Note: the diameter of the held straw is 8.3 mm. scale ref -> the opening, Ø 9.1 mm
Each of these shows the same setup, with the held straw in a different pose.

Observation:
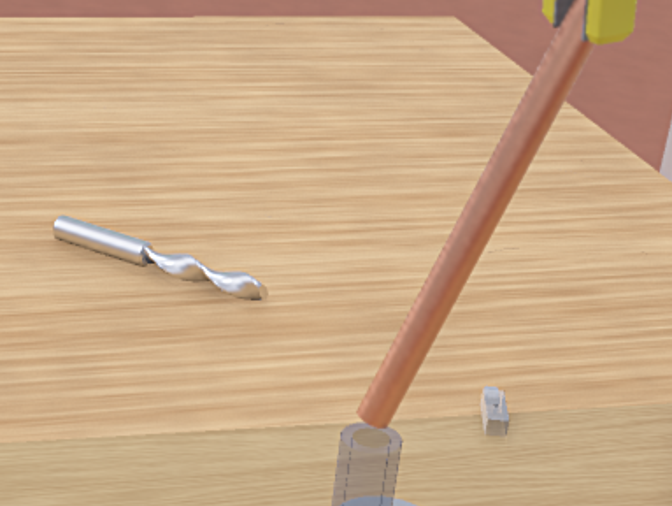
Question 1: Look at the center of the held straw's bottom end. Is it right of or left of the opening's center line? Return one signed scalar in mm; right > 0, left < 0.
-0.4
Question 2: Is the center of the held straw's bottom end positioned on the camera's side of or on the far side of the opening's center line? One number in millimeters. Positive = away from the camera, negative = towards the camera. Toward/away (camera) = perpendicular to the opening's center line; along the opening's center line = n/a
1.3
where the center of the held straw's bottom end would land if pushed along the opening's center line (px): (370, 435)

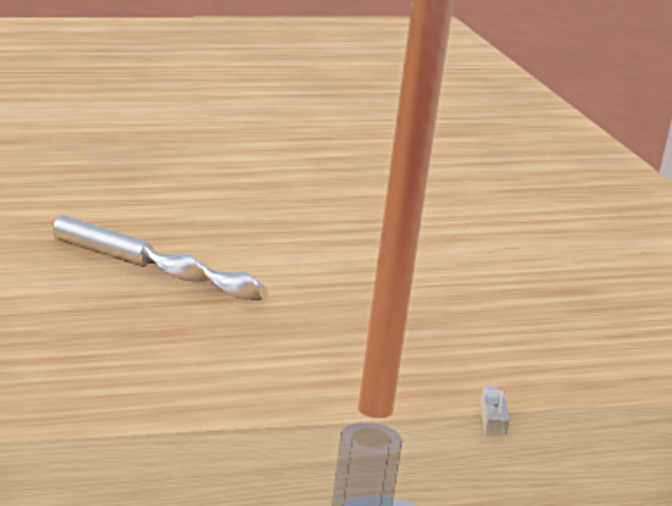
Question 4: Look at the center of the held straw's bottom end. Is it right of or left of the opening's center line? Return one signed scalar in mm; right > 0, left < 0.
0.0
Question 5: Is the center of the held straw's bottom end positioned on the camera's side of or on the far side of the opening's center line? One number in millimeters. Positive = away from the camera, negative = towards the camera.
0.0
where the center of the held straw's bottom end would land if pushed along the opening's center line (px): (371, 437)

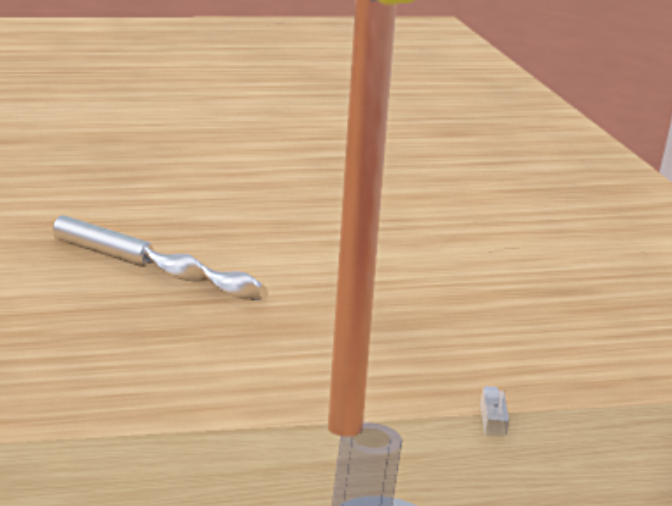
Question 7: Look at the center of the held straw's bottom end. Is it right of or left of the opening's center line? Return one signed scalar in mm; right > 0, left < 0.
-6.4
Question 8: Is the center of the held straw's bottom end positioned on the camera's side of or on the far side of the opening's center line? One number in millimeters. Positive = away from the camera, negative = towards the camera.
-3.2
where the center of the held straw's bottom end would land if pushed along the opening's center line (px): (343, 441)

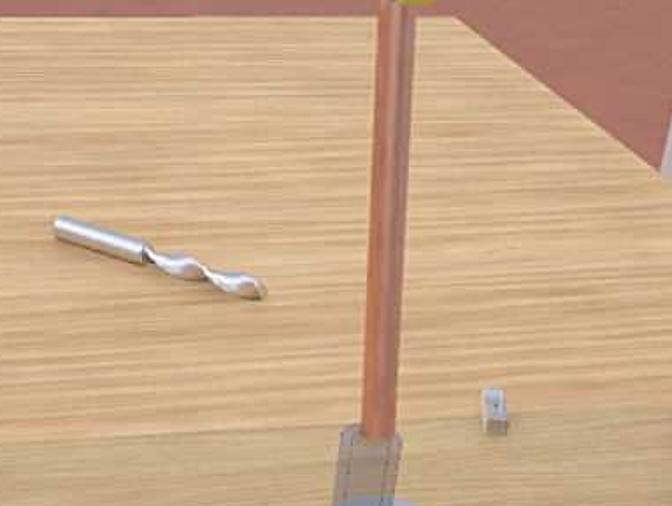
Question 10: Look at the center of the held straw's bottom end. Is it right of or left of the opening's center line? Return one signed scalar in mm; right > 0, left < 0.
1.3
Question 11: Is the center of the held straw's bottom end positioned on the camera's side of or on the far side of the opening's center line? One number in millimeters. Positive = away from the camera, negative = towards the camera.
0.8
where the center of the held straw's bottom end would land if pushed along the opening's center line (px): (377, 437)

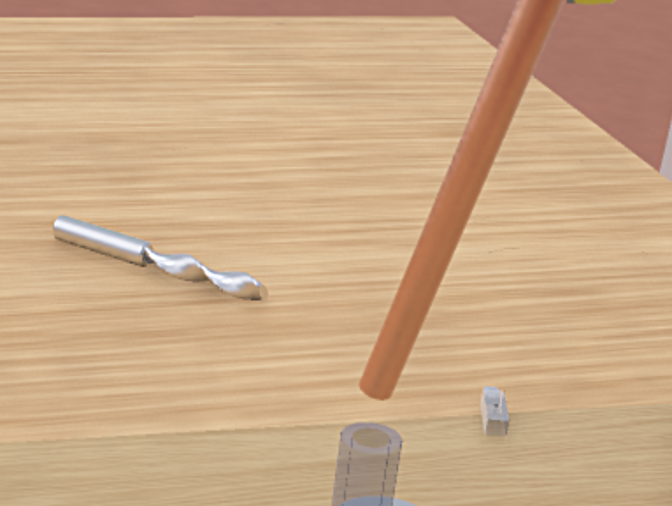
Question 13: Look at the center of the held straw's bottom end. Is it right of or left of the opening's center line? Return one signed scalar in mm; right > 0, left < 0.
-0.7
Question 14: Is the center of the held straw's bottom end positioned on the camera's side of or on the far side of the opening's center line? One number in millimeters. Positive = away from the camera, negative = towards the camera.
3.4
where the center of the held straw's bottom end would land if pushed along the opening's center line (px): (369, 430)

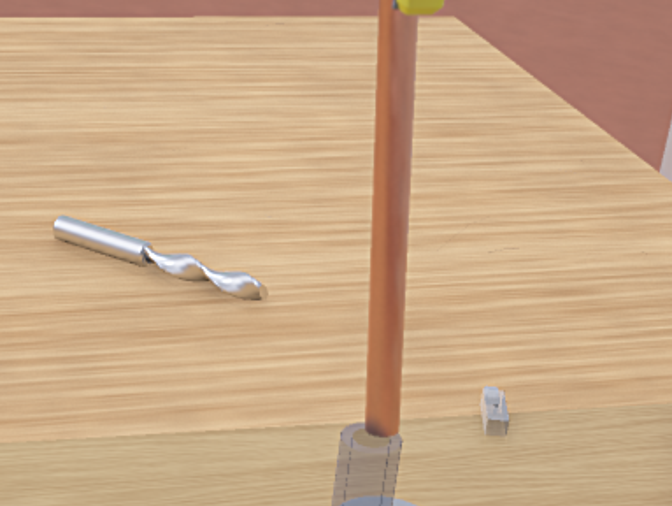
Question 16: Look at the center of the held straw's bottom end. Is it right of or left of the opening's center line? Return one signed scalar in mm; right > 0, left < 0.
2.2
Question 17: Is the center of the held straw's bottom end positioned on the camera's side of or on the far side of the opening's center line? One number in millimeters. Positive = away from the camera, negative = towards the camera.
3.8
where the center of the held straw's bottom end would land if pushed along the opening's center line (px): (381, 431)
